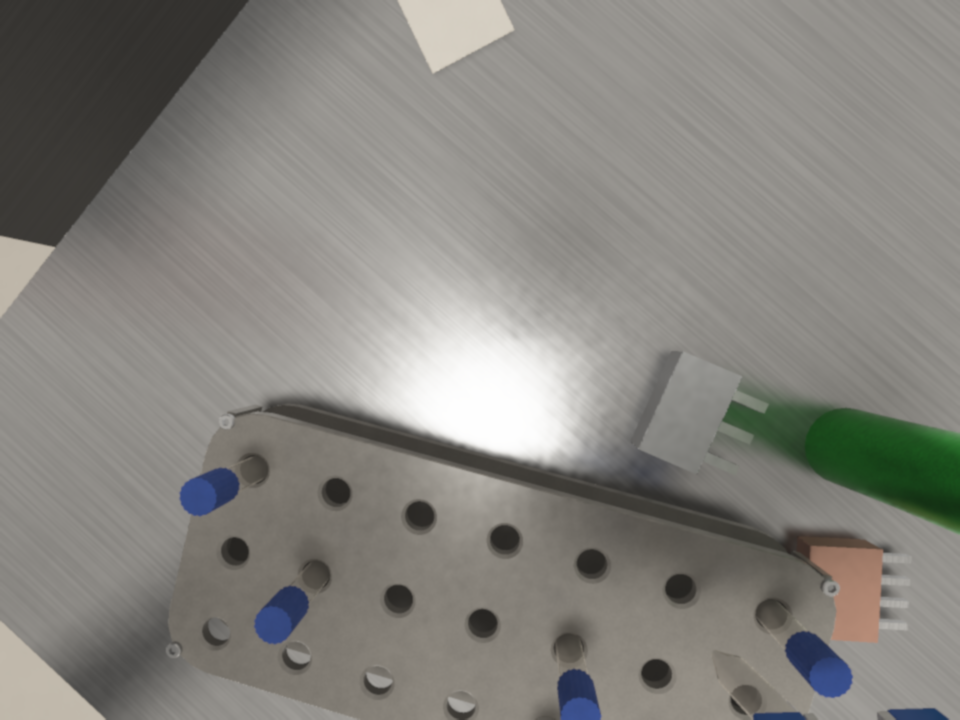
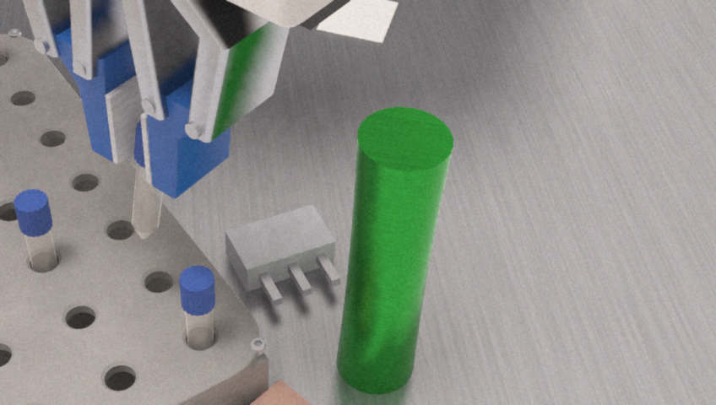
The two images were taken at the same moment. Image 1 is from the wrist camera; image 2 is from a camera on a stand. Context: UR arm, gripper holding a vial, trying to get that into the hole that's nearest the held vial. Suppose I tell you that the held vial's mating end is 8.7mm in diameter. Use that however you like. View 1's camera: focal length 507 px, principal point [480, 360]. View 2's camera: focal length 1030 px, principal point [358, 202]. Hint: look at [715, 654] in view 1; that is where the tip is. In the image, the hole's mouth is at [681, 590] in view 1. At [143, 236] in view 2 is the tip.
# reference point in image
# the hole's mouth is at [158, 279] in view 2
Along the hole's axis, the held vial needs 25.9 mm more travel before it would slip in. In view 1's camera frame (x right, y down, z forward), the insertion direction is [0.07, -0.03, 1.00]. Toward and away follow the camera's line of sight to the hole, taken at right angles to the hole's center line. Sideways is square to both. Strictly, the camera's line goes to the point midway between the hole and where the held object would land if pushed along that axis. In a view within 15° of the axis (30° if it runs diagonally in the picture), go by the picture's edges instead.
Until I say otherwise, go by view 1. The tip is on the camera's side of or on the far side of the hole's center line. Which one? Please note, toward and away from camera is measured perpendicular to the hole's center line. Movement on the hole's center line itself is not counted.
far side
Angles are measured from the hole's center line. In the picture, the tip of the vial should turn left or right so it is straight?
right
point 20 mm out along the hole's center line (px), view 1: [705, 625]
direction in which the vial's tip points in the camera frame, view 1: [-0.12, -0.02, 0.99]
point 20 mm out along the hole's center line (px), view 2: [154, 240]
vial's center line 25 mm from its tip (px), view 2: [149, 189]
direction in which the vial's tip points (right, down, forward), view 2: [-0.22, 0.61, 0.76]
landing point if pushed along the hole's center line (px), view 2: [149, 287]
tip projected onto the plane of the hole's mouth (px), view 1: [683, 604]
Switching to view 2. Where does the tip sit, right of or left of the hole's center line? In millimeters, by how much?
left, 3.3 mm
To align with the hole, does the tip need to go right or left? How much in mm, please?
right, 3.3 mm
